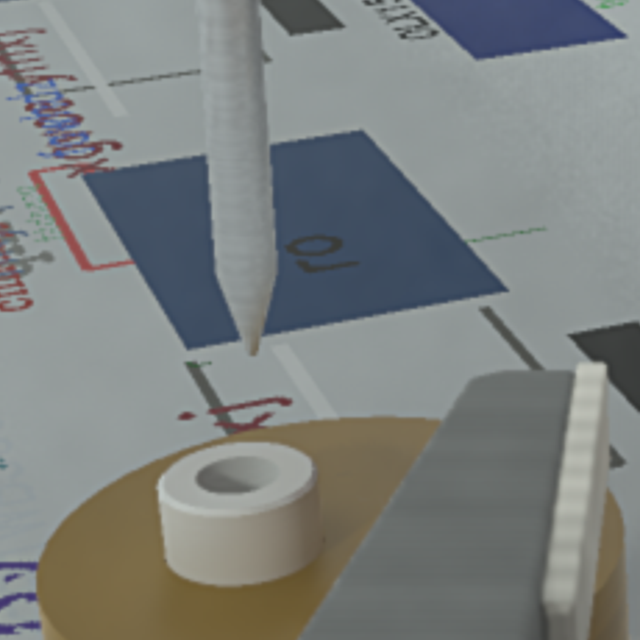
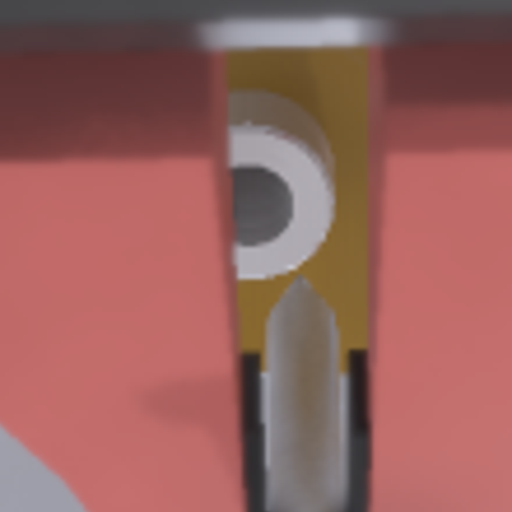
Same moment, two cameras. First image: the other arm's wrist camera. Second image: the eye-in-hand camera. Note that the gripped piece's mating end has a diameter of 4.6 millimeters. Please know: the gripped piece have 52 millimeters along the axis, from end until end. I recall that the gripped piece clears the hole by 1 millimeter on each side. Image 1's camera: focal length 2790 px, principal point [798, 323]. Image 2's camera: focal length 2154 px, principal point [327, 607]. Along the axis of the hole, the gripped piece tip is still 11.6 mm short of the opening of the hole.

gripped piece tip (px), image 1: [252, 354]
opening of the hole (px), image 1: [237, 475]
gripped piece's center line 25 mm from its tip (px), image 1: [230, 43]
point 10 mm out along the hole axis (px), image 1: [225, 361]
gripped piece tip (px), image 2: [300, 279]
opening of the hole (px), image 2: [249, 206]
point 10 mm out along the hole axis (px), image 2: [248, 269]
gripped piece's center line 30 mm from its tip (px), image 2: [307, 505]
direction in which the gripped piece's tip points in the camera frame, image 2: [-0.02, -0.57, 0.82]
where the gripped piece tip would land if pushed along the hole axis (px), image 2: [298, 205]
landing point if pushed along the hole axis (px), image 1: [266, 488]
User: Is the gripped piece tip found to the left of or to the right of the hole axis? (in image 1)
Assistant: right
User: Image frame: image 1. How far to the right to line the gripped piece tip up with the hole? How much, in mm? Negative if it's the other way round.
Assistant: -2
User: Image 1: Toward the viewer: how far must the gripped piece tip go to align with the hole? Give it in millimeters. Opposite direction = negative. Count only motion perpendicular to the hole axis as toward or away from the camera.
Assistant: -3
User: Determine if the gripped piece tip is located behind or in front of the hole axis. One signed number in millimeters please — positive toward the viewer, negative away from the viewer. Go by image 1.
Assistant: 3
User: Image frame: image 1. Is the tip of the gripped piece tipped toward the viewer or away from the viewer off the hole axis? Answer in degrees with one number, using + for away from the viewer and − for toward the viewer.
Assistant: -1
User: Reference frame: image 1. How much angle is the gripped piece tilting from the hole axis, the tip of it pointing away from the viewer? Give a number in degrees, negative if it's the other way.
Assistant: -1
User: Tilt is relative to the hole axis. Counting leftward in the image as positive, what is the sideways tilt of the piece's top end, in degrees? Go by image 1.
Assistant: -2°
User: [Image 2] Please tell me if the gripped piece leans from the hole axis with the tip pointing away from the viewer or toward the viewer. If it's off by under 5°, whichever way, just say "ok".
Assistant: ok
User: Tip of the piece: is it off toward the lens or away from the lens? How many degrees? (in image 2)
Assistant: Away from the lens, 2°
